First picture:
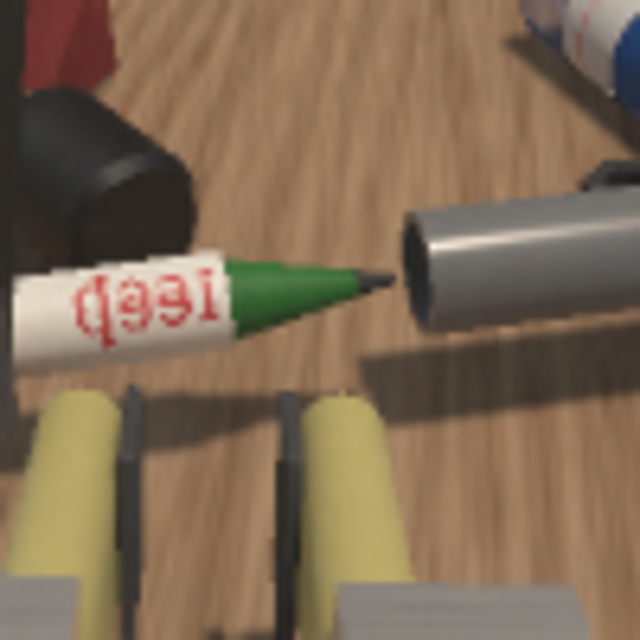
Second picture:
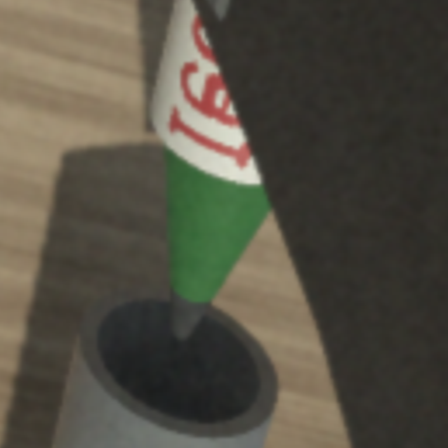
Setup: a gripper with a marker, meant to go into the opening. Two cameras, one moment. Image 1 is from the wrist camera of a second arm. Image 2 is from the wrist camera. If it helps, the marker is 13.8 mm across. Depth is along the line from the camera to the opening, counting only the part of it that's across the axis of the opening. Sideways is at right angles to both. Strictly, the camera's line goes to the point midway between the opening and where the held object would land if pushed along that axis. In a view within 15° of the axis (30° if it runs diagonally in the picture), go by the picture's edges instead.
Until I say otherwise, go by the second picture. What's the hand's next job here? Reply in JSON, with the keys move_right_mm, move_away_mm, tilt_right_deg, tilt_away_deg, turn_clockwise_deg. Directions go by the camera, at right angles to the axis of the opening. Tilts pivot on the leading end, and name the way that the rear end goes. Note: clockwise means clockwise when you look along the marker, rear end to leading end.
{"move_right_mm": 0.3, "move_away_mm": -0.1, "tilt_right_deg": 0, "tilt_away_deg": 0, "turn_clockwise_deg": 0}

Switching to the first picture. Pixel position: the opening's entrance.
(416, 274)

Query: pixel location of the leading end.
(396, 278)

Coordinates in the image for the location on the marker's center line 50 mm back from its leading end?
(38, 326)

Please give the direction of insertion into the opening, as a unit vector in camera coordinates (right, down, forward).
[0.98, -0.14, 0.13]

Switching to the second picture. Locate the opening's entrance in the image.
(177, 358)

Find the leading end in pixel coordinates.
(180, 333)

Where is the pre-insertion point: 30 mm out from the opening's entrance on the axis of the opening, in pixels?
(244, 108)

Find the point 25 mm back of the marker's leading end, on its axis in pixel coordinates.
(234, 124)

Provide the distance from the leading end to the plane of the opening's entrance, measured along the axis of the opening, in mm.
3.0 mm

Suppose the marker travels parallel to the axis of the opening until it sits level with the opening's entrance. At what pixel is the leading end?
(174, 356)

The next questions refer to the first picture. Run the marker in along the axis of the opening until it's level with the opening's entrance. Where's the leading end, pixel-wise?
(417, 276)
